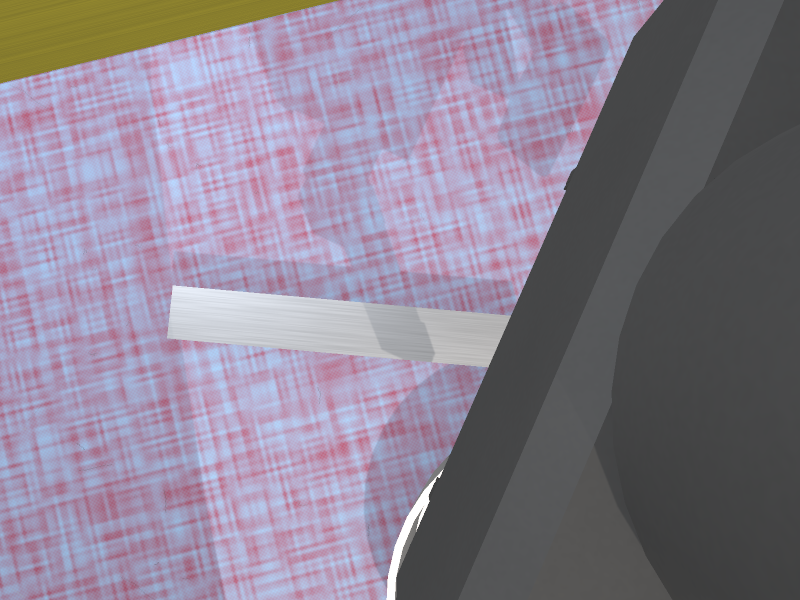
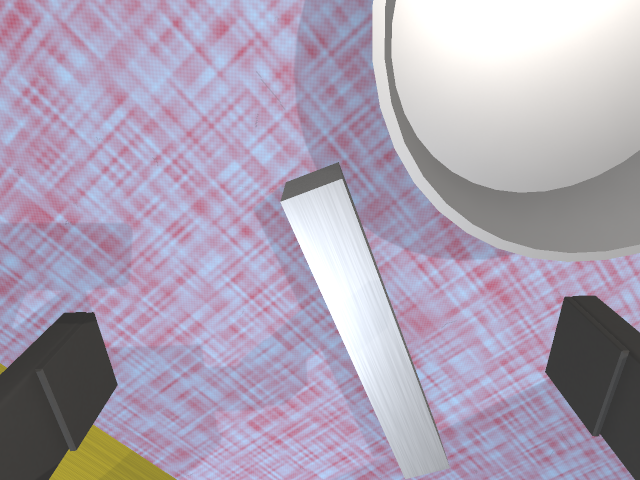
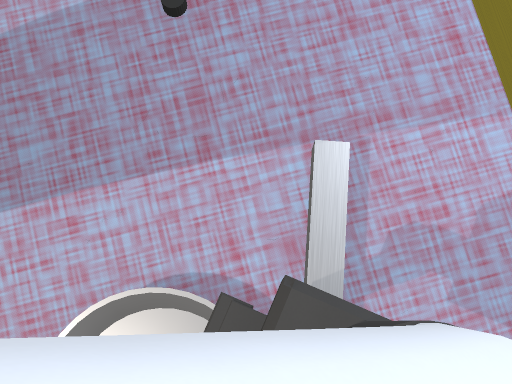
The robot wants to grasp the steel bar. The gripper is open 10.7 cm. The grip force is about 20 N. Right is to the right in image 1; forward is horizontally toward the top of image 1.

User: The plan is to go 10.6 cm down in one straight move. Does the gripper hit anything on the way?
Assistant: Yes.
